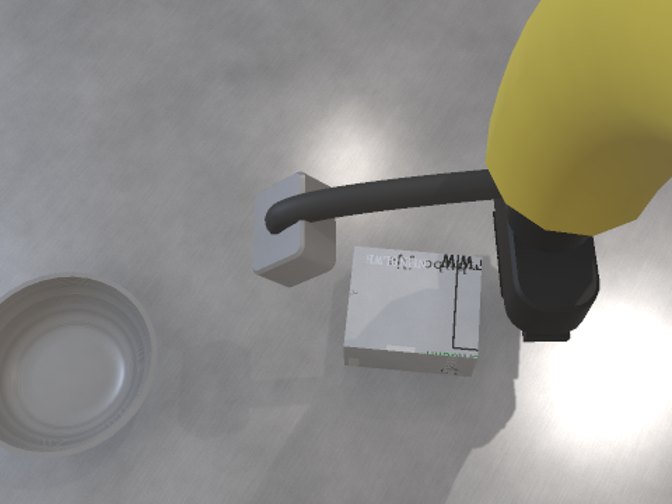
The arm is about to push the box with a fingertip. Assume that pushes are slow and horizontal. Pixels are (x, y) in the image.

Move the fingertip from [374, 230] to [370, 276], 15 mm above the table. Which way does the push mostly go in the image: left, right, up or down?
down

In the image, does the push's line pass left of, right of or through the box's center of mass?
Left of it

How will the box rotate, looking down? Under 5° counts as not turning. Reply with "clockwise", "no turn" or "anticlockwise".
anticlockwise
